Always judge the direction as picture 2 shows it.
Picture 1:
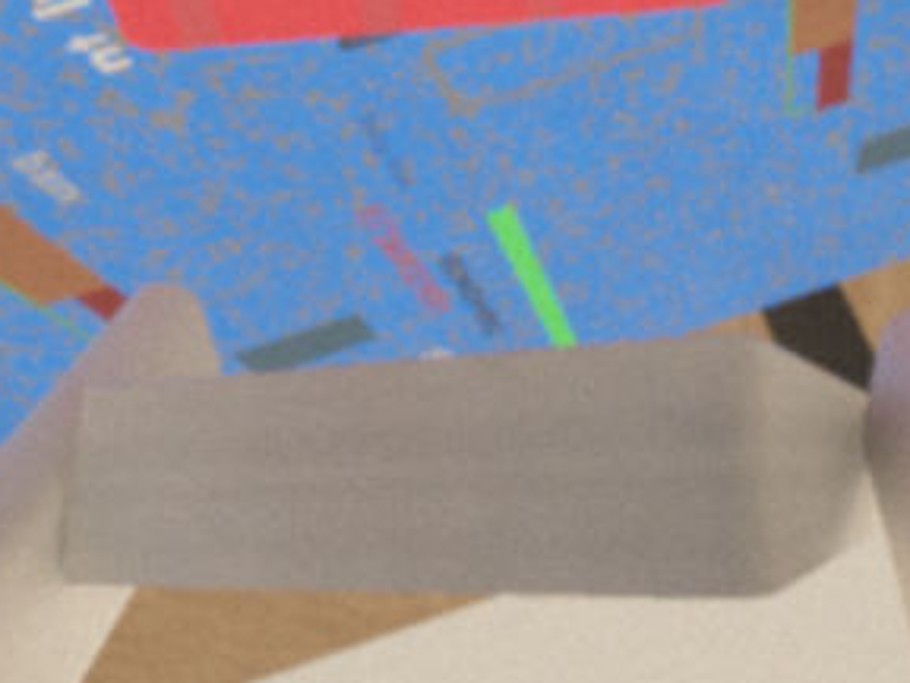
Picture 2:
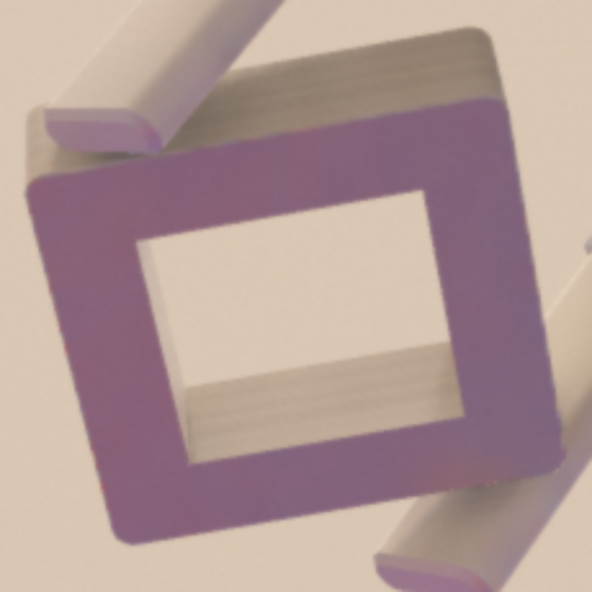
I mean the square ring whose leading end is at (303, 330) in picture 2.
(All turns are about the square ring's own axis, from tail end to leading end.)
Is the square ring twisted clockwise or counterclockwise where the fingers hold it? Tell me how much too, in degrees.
21.2 degrees clockwise
